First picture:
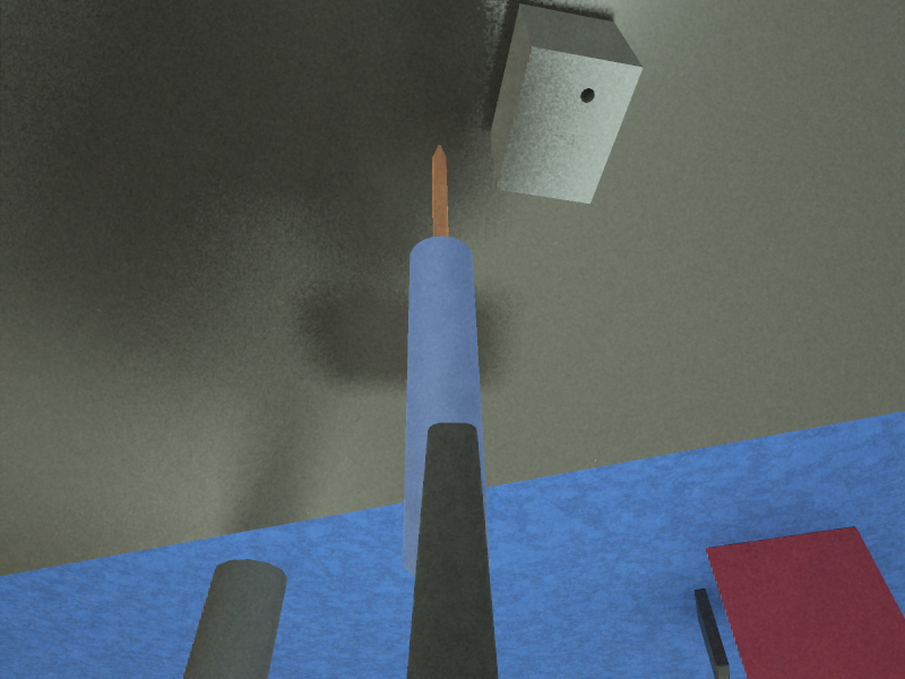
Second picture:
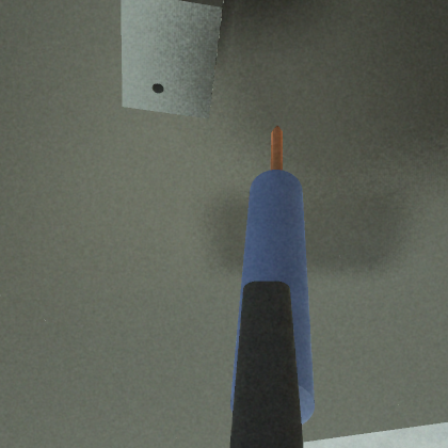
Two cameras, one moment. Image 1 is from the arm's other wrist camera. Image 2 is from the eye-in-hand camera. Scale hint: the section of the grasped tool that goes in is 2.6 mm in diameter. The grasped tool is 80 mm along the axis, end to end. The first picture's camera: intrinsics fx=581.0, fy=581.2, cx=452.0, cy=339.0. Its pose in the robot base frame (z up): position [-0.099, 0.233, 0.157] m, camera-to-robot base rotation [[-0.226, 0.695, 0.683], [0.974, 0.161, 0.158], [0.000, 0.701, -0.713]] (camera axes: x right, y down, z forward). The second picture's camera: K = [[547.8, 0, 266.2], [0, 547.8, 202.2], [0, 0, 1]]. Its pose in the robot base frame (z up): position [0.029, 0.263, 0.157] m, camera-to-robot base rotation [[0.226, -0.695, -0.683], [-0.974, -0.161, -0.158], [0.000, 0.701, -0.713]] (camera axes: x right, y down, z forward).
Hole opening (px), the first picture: (587, 95)
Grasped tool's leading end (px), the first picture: (439, 145)
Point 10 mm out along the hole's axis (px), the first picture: (595, 115)
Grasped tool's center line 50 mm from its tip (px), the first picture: (443, 361)
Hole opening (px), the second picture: (157, 88)
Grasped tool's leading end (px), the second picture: (277, 125)
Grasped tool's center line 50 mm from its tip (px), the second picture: (275, 258)
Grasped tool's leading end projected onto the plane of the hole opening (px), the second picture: (276, 82)
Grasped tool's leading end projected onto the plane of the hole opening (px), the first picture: (440, 104)
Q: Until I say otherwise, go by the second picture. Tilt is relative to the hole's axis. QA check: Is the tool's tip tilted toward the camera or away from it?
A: The tip is tilted 10° away from the camera.
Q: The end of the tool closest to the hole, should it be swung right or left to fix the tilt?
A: It should be swung left.
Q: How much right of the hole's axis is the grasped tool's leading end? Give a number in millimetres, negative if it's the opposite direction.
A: +31
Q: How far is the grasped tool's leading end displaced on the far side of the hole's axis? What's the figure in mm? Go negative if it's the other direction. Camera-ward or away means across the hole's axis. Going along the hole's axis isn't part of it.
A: -7
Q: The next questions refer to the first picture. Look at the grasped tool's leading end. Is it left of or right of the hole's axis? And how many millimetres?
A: Left, 31 mm
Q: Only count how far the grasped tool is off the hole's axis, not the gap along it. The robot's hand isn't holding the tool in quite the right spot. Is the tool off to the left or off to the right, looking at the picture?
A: It's off to the left.
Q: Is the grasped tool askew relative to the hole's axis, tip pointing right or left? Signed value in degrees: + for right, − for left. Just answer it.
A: +1
